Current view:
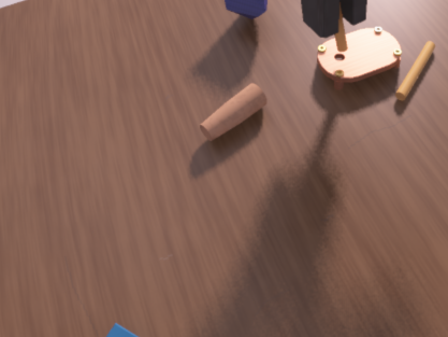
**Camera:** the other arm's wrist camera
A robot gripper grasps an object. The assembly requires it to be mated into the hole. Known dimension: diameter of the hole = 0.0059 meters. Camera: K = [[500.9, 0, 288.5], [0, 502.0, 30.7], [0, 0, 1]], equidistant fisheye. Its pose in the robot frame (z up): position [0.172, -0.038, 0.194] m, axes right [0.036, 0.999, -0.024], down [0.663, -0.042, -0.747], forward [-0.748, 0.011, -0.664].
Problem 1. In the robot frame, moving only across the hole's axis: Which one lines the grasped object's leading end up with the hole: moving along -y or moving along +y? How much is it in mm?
-y, 1 mm

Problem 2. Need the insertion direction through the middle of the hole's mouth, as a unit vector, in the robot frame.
[0.00, 0.00, -1.00]
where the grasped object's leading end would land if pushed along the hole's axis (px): (341, 57)

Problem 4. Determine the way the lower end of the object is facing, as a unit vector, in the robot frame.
[0.05, 0.18, -0.98]

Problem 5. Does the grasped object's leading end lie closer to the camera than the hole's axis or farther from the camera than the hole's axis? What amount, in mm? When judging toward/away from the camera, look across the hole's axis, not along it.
0 mm

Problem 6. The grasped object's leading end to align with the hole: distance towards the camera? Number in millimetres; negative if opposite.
0
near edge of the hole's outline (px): (339, 61)

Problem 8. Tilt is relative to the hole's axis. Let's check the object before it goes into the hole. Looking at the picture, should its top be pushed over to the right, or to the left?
Right
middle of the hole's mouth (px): (339, 57)

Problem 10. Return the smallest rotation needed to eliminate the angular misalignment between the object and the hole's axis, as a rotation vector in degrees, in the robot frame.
[-10, 3, 0]
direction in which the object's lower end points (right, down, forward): [0.21, 0.76, 0.62]
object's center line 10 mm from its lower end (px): (339, 33)
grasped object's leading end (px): (342, 48)
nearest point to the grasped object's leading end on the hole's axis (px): (340, 47)
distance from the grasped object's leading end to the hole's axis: 1 mm
